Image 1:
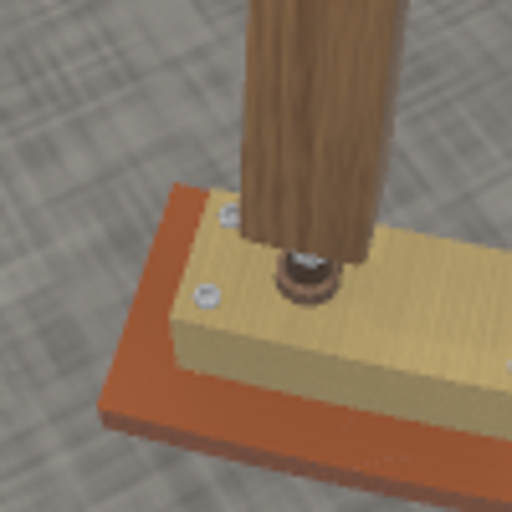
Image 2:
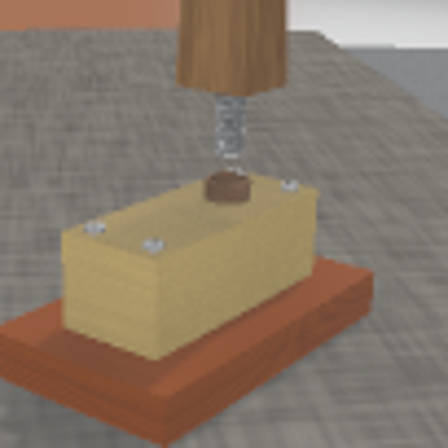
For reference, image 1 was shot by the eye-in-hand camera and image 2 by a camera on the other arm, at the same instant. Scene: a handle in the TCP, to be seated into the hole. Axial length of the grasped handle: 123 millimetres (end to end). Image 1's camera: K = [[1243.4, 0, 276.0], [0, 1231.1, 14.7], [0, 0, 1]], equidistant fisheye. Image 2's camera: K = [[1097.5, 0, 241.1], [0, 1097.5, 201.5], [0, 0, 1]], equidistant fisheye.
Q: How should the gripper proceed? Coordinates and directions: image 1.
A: It's lined up and straight, so push it straight in.
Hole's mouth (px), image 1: (309, 264)
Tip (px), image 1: (310, 246)
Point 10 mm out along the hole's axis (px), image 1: (311, 239)
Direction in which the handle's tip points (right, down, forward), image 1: [-0.02, 0.62, 0.79]
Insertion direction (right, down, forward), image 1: [-0.02, 0.62, 0.79]
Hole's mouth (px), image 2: (228, 178)
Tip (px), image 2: (229, 152)
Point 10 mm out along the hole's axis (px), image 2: (229, 140)
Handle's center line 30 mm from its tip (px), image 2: (233, 37)
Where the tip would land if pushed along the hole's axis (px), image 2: (228, 178)
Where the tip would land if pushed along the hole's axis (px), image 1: (309, 264)
